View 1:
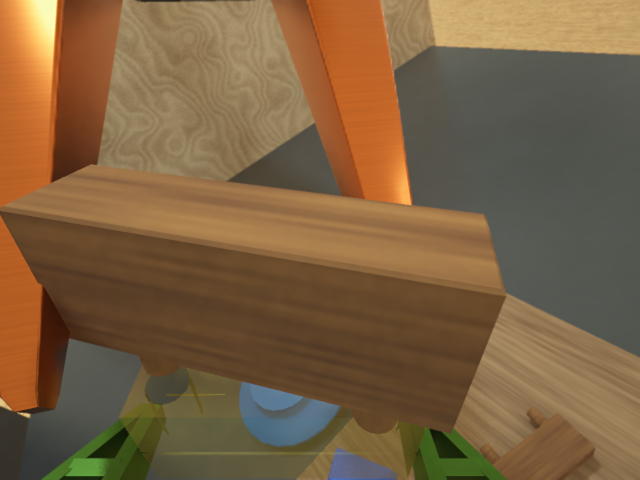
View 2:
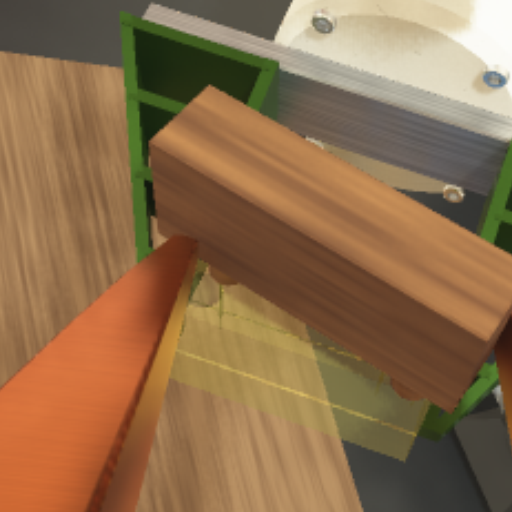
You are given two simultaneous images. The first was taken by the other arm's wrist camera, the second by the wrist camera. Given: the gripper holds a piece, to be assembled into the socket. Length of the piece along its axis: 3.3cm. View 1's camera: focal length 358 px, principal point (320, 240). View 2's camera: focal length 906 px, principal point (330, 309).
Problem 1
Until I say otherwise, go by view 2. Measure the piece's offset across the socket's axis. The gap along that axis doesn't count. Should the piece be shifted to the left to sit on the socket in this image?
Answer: Yes
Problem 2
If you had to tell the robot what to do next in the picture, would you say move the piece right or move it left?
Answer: I'd say move it left.
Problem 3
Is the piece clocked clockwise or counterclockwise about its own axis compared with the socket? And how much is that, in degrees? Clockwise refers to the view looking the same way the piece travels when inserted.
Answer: Clockwise, 15 degrees
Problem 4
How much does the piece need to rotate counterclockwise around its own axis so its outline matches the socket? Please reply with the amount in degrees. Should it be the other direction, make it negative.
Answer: 15
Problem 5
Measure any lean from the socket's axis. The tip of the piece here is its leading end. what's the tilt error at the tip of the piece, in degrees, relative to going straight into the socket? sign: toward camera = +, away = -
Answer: -3°
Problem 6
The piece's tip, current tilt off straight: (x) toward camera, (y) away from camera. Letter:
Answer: y
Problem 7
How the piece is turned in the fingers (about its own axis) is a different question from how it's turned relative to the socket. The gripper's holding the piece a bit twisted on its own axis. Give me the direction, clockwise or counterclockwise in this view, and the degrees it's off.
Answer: Clockwise, 29°
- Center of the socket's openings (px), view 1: (277, 383)
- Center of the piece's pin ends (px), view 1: (263, 386)
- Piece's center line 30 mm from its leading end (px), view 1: (244, 229)
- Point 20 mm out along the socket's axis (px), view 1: (266, 298)
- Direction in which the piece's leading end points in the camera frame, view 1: [-0.01, 0.83, 0.55]
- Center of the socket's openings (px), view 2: (303, 325)
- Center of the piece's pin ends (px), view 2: (317, 325)
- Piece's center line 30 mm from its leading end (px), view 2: (336, 213)
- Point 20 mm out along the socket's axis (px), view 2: (317, 250)
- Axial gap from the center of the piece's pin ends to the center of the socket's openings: 0 mm
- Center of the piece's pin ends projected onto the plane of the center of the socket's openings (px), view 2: (317, 326)
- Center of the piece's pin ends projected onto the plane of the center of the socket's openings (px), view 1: (263, 387)
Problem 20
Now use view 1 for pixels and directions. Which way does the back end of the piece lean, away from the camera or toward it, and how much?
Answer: Away from the camera, 3 degrees.
